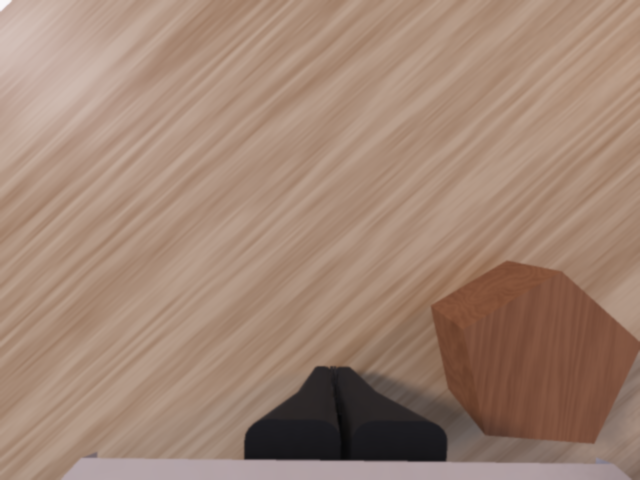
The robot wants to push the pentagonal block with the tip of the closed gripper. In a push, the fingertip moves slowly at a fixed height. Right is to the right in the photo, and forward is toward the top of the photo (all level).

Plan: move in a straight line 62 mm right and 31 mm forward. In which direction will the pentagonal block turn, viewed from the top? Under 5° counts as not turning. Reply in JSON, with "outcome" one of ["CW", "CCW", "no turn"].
{"outcome": "CW"}
